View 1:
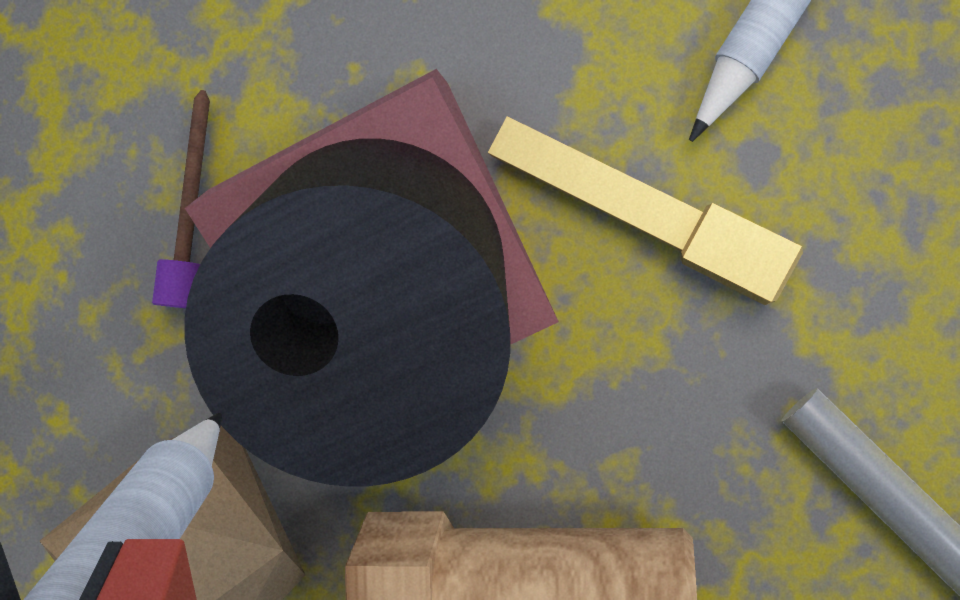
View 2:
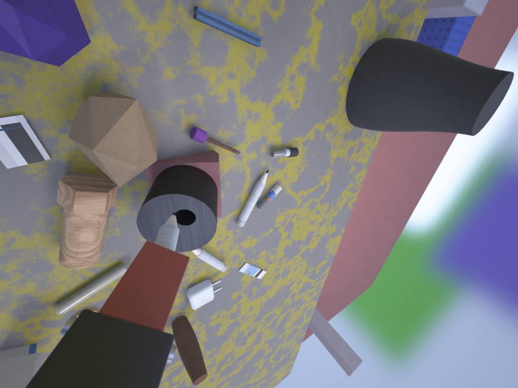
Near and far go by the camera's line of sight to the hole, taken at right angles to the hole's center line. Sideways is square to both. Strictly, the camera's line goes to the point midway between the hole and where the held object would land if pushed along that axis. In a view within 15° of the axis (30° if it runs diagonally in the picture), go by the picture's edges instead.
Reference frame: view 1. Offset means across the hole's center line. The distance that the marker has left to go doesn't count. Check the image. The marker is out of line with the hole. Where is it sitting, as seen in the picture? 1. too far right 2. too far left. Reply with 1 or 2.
2
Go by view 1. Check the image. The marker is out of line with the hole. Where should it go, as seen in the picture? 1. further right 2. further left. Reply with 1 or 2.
1
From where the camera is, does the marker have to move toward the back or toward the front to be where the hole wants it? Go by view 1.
front
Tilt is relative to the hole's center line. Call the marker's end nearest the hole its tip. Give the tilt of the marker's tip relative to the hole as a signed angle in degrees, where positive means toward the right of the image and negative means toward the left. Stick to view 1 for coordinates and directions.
+3.1°
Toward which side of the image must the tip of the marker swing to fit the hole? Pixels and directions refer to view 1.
Left
